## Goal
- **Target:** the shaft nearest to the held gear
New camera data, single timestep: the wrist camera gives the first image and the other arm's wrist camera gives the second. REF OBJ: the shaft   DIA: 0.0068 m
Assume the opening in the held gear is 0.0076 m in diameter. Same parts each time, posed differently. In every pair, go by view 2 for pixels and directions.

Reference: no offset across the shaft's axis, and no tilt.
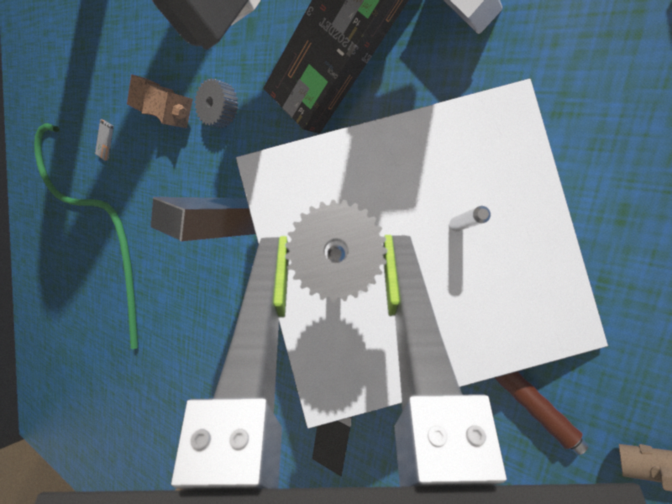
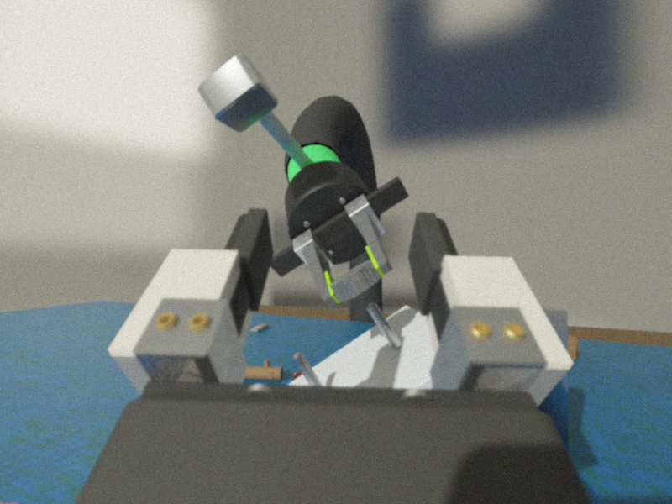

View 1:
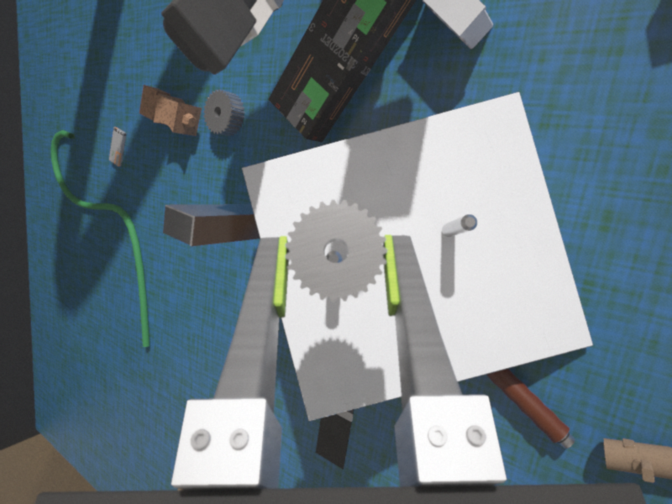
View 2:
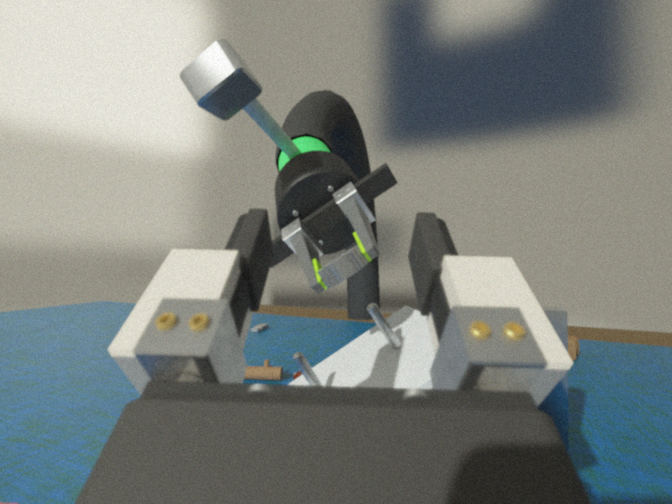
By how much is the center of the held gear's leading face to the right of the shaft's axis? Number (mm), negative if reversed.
-1.8

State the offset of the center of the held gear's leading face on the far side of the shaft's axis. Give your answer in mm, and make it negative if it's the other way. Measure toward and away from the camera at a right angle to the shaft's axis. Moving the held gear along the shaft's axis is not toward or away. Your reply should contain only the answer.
-1.4

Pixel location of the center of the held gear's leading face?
[348, 274]

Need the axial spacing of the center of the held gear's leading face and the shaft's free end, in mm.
24.2 mm

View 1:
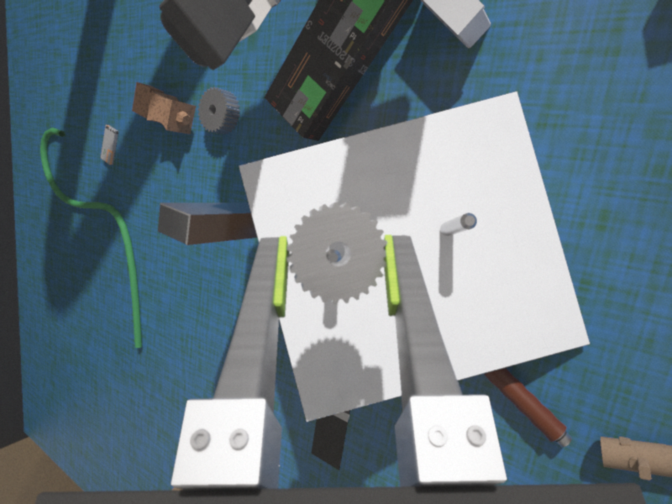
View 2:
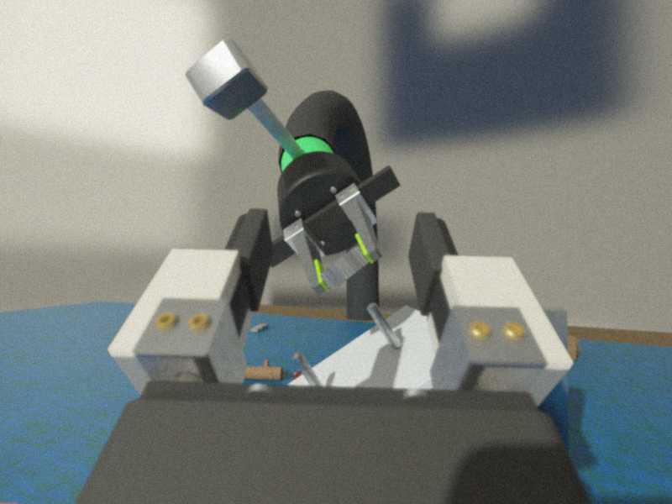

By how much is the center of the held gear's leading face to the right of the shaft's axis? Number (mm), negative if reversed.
-0.7

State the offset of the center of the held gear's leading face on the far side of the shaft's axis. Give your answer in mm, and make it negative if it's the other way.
-1.4

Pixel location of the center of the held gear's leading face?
[351, 276]

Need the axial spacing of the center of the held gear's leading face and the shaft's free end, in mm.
22.4 mm

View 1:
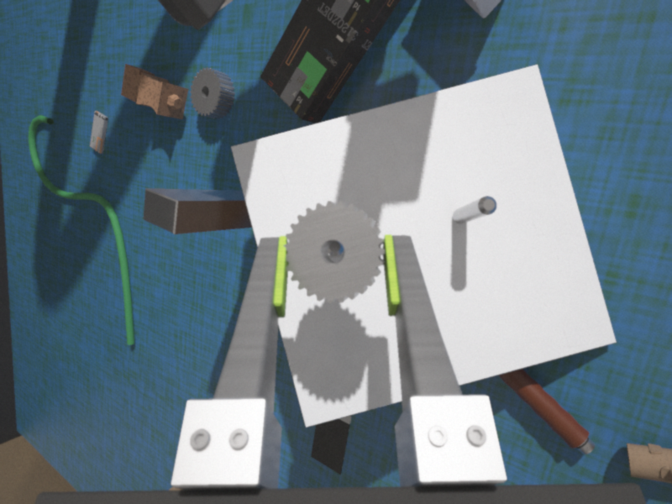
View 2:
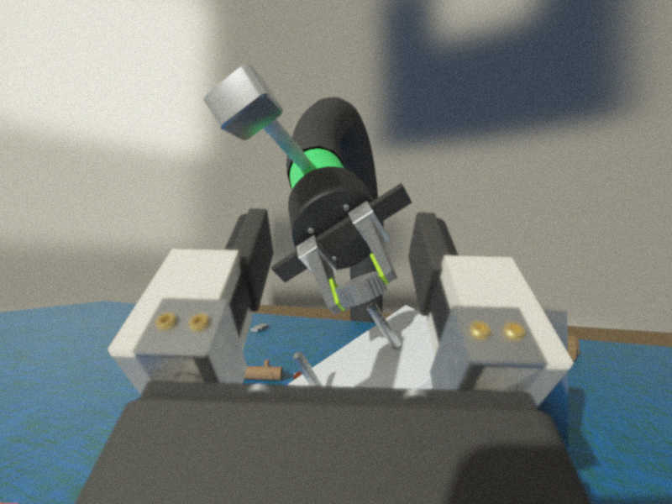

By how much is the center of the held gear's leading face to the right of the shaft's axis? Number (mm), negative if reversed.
-1.0

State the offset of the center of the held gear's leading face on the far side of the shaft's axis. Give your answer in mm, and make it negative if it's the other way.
+2.3

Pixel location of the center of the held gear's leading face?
[364, 297]

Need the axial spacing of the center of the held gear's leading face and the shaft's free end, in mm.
5.4 mm

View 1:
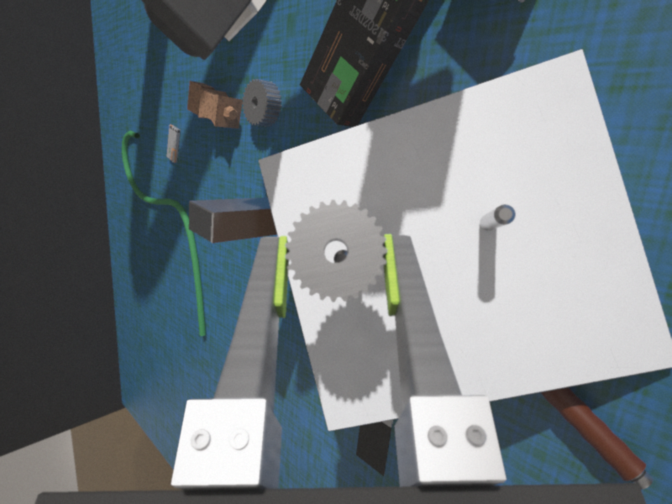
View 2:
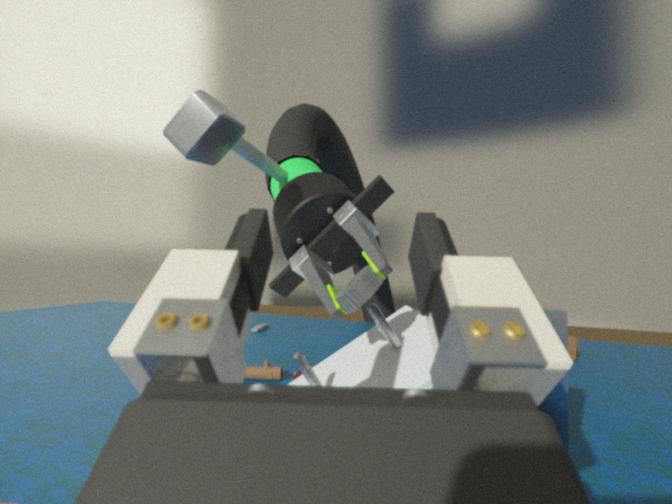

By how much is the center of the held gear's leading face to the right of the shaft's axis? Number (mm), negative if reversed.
+0.3

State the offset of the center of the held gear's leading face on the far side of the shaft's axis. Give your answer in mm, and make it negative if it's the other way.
-2.4

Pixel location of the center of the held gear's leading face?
[365, 296]

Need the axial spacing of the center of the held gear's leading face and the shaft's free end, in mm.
6.9 mm

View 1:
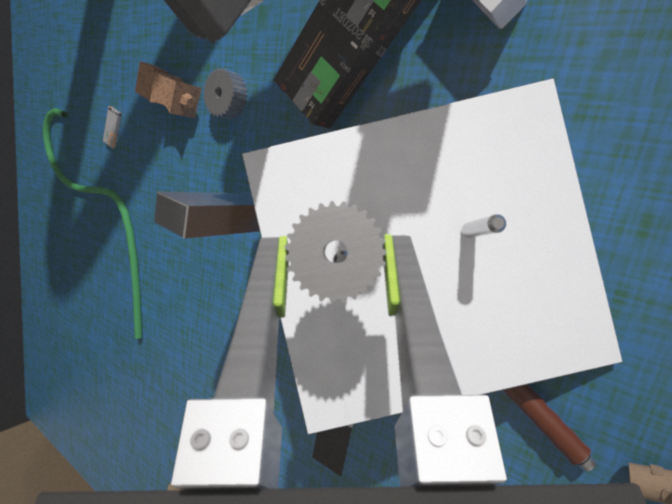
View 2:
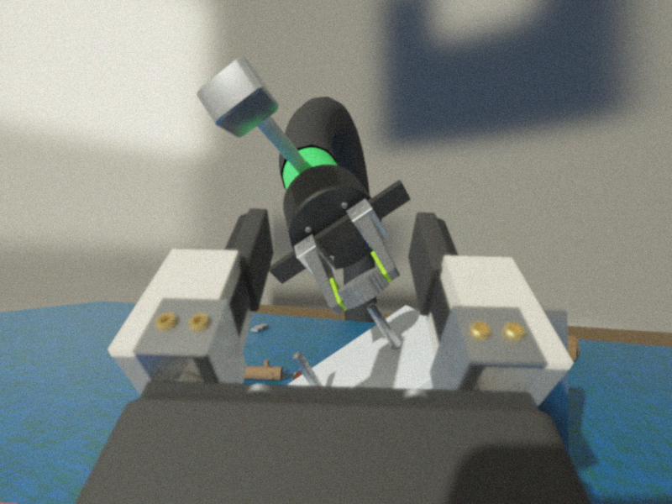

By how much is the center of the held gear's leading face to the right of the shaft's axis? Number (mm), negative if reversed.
+1.6

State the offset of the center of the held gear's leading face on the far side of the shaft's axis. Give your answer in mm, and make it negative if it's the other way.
-3.0

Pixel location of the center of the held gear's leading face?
[367, 296]

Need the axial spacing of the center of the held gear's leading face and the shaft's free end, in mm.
6.1 mm
